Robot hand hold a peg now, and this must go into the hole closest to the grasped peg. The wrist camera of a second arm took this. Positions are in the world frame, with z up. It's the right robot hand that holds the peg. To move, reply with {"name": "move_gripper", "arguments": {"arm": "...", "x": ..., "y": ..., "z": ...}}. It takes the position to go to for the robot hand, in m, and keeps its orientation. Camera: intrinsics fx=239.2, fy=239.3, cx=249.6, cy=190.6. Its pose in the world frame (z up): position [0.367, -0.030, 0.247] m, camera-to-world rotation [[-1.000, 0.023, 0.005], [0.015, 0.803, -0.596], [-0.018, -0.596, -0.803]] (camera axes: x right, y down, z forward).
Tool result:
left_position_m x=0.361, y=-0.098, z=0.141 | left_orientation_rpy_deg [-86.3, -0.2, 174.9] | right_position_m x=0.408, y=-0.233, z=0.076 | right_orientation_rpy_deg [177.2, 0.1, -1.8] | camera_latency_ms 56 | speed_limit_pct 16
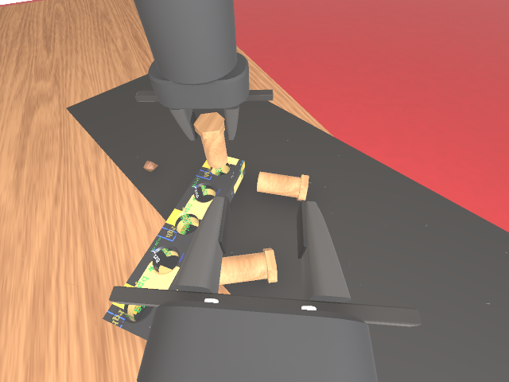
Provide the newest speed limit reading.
16%

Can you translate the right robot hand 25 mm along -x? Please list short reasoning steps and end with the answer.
Now at x=0.408, y=-0.233, z=0.076
Move by x=-0.025, y=0.000, z=0.000
x: 0.408 - 0.025 = 0.383
y: -0.233 + 0.000 = -0.233
z: 0.076 + 0.000 = 0.076
Answer: {"name": "move_gripper", "arguments": {"arm": "right", "x": 0.383, "y": -0.233, "z": 0.076}}
